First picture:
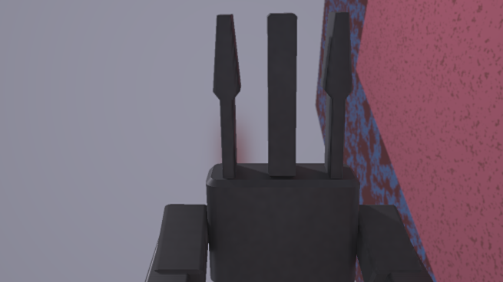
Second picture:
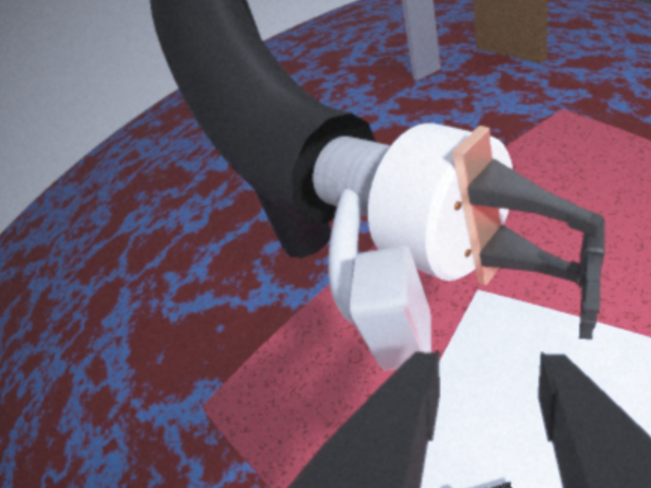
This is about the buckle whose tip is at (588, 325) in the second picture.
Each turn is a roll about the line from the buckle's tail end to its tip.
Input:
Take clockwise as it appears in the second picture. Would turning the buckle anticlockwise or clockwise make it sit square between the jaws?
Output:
anticlockwise
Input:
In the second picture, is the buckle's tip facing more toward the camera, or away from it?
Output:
toward
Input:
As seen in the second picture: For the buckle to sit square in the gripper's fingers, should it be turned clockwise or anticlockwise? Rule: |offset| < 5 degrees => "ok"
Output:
ok
